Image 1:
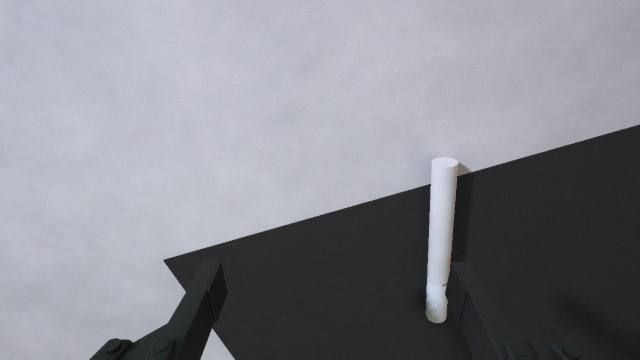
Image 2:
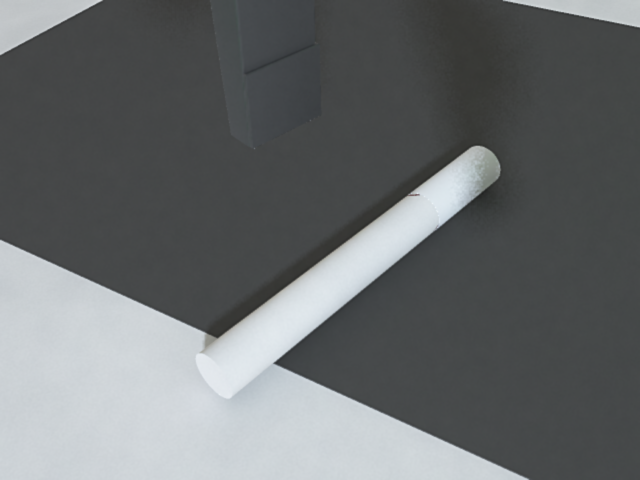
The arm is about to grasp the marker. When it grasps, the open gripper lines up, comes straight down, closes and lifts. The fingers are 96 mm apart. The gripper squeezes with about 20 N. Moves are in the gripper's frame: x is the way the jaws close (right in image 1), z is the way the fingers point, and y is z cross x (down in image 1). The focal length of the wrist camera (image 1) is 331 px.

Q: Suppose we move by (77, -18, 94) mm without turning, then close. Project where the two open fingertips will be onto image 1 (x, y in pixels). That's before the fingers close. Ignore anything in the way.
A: (377, 154) and (527, 153)

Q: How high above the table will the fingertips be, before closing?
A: 3 mm

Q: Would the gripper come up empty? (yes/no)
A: no
